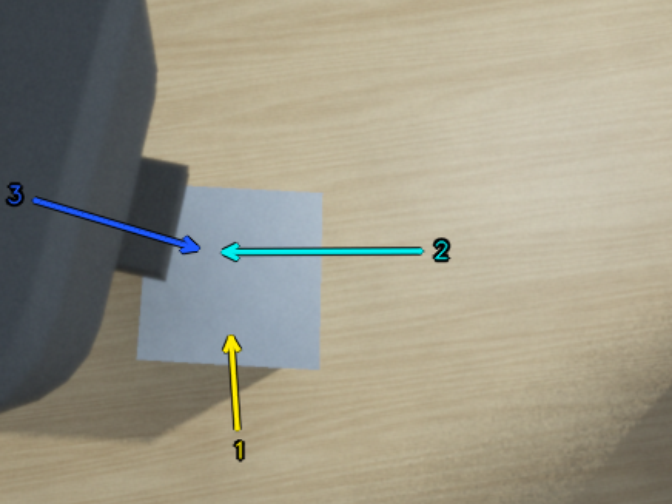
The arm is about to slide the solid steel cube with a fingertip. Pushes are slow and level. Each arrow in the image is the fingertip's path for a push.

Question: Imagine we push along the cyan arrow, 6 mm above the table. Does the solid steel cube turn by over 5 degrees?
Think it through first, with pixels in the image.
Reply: The push goes from (420, 251) to (224, 252).
In the image, it goes mostly left.
The center of mass is at (227, 283). Projected to the push's height, it's at (225, 289).
The push's line passes above the center of mass.
Pushing left, above the center of mass, turns it counterclockwise.
Answer: Yes
